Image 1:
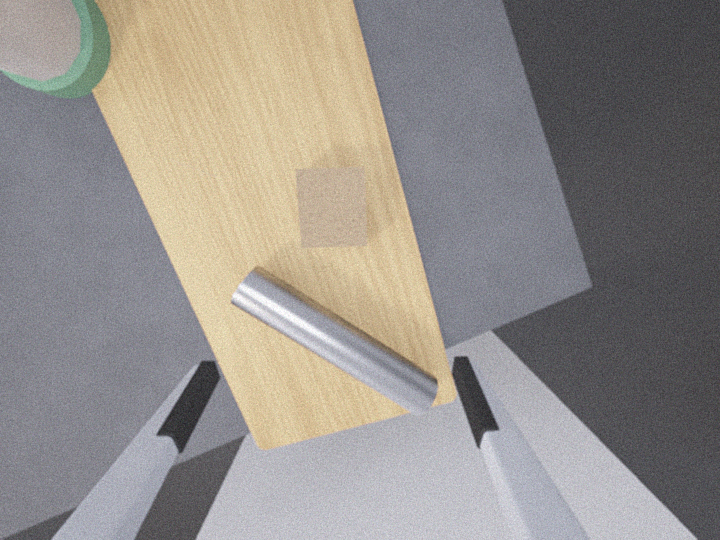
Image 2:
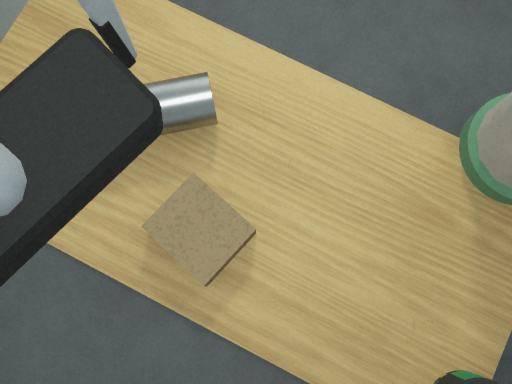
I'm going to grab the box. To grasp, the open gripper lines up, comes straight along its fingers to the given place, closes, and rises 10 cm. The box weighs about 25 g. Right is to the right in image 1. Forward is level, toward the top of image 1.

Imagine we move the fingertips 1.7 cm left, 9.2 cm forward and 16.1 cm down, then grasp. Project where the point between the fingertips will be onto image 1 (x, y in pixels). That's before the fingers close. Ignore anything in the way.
(327, 154)

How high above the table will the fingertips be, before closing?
2.4 cm

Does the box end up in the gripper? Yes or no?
No

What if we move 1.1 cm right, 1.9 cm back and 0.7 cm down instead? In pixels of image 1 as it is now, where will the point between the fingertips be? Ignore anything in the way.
(364, 400)

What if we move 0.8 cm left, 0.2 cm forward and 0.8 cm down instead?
(314, 350)

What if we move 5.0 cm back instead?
(337, 480)

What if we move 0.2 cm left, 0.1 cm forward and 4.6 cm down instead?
(339, 315)
